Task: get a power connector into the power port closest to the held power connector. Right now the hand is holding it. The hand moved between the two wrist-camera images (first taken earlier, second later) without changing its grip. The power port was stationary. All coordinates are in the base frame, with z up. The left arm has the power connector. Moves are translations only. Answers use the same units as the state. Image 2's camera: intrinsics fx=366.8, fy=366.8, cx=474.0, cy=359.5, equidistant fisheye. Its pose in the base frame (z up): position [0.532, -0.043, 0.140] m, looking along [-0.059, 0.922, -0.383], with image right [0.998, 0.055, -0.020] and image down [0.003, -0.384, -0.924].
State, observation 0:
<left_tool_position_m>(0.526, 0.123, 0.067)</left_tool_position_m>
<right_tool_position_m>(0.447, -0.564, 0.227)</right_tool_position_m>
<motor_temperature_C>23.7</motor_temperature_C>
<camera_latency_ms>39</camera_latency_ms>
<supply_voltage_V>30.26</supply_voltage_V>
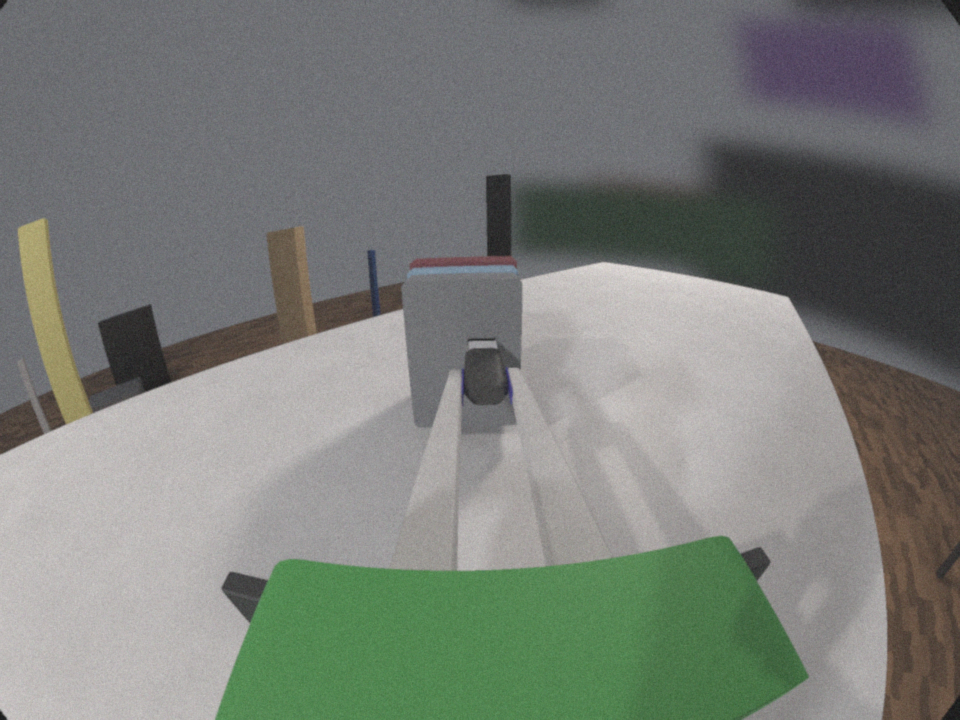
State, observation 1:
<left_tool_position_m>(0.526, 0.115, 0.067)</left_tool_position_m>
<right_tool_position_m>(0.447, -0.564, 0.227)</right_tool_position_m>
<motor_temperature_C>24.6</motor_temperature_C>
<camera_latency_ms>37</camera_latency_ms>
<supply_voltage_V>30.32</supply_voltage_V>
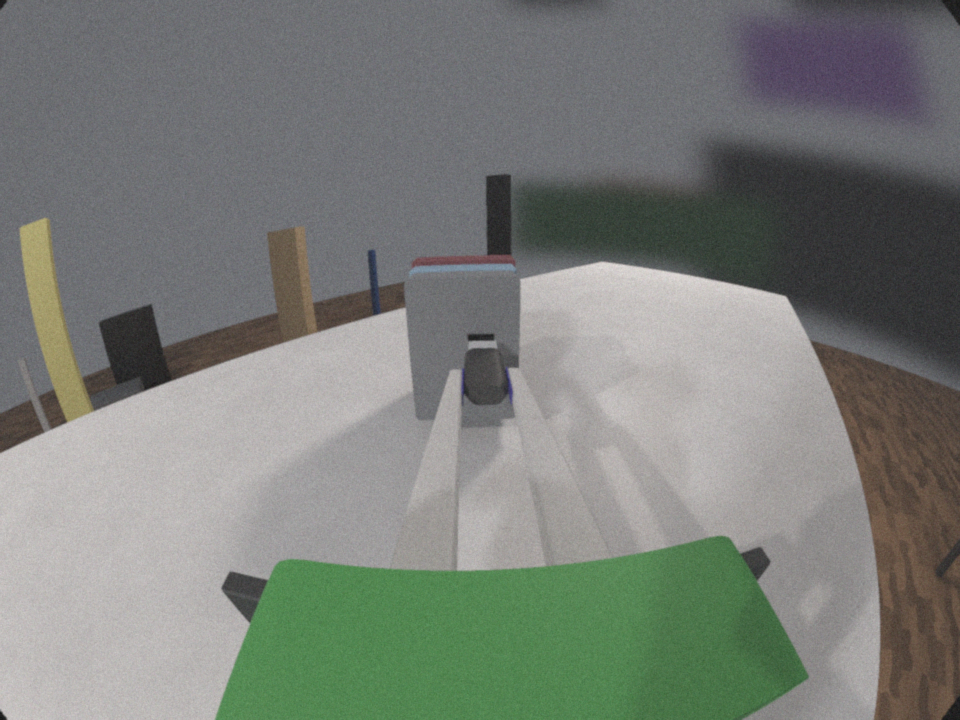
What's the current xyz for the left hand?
(0.526, 0.115, 0.067)
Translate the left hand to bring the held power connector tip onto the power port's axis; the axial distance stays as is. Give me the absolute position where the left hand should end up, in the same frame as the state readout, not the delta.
(0.526, 0.115, 0.067)
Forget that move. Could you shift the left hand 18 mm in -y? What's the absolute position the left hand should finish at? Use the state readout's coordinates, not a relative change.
(0.526, 0.097, 0.067)
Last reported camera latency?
37 ms
